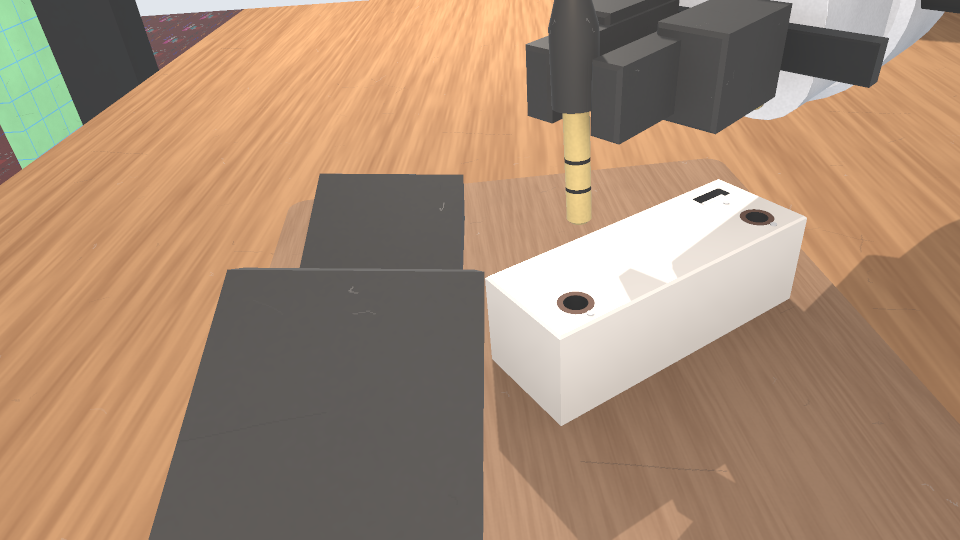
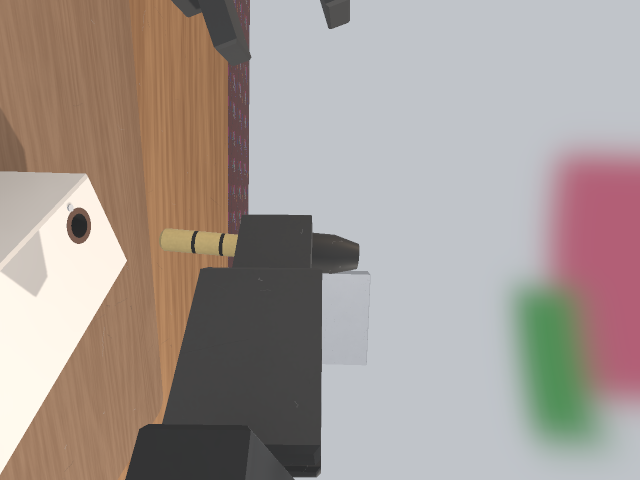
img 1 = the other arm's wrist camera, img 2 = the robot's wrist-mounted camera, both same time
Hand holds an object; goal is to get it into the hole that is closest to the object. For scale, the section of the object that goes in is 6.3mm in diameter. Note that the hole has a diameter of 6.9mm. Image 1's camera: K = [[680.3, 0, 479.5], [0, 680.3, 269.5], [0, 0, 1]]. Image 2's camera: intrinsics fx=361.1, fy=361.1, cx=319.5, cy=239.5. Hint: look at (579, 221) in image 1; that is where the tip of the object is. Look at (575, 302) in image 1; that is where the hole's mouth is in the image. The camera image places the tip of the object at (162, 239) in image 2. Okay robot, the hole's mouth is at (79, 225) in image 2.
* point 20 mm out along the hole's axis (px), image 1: (575, 240)
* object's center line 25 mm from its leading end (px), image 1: (576, 126)
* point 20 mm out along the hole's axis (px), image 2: (150, 227)
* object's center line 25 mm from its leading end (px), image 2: (251, 247)
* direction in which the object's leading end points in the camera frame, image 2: [-1.00, -0.09, -0.04]
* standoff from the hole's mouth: 24 mm
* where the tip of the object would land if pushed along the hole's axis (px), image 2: (77, 236)
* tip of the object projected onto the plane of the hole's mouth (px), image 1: (578, 296)
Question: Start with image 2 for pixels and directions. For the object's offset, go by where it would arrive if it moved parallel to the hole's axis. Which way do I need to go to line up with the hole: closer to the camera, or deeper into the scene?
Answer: Deeper into the scene.
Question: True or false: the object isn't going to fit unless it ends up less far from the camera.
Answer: False
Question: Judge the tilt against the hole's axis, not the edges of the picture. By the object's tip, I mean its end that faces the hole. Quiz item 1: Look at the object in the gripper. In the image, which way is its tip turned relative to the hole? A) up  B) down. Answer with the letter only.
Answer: A
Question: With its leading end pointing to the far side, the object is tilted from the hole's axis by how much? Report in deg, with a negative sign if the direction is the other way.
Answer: -1.9
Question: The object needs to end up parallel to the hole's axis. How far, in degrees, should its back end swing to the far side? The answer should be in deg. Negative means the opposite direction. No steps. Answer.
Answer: -1.9
